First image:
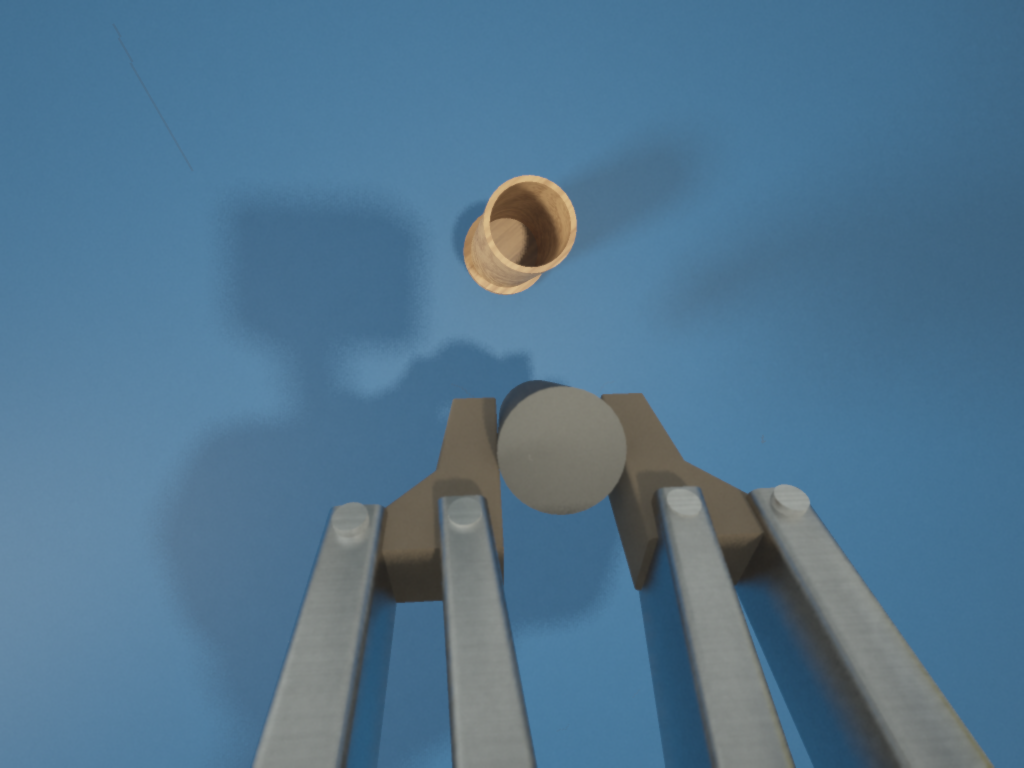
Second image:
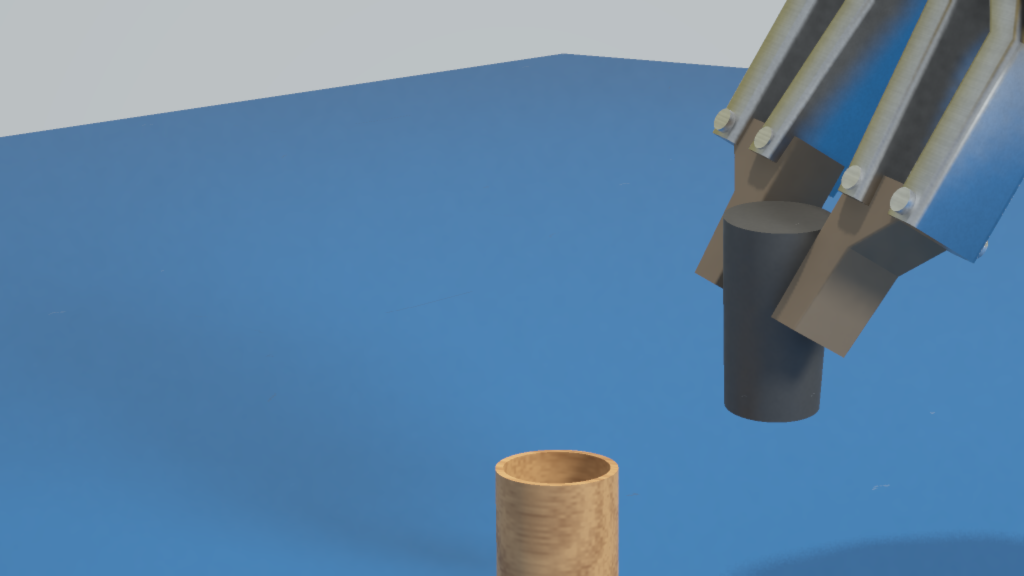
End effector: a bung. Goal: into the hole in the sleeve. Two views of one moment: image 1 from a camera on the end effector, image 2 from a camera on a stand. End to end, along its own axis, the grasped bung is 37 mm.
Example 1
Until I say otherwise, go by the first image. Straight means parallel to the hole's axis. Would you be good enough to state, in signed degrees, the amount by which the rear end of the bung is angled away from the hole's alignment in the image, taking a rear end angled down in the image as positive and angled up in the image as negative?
-2.3°
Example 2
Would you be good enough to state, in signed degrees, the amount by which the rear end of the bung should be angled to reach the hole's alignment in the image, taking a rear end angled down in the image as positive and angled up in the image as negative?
+2.3°
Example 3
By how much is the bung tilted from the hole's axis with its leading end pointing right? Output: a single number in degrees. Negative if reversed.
6.2
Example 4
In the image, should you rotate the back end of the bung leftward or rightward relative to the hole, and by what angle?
Rightward, 6.2°
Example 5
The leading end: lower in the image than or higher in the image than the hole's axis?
lower
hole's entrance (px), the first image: (530, 224)
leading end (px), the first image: (537, 418)
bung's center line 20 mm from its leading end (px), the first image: (548, 432)
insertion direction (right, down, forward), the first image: [-0.16, -0.11, 0.98]
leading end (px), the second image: (771, 404)
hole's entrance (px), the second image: (556, 467)
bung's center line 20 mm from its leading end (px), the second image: (775, 303)
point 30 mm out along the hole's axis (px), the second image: (555, 304)
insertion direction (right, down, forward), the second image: [0.01, 0.98, 0.21]
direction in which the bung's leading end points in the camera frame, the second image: [0.00, 0.95, 0.33]
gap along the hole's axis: 6 mm
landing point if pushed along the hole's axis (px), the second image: (771, 436)
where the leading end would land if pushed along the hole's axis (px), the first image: (531, 413)
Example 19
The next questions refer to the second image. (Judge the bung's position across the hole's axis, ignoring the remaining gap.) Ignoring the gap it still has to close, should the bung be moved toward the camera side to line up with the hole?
Yes
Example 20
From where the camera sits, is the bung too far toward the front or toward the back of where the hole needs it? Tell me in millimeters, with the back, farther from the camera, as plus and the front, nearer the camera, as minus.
+21 mm
